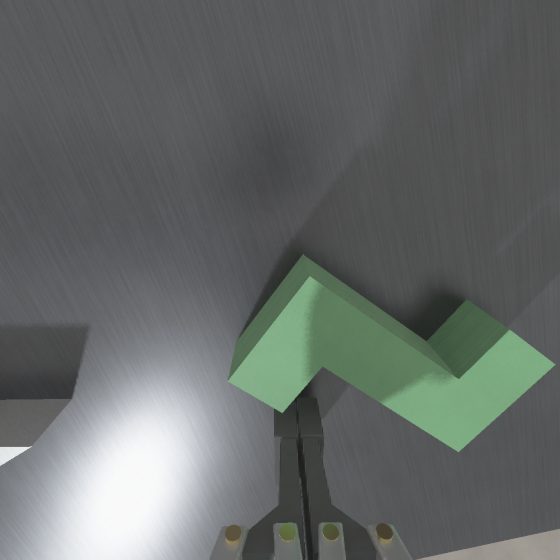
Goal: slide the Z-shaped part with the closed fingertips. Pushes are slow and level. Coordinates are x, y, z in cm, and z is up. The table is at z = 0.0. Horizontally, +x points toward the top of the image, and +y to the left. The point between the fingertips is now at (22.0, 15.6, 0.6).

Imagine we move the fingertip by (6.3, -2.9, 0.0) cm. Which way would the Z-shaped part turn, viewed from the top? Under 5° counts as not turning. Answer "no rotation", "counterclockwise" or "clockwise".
clockwise
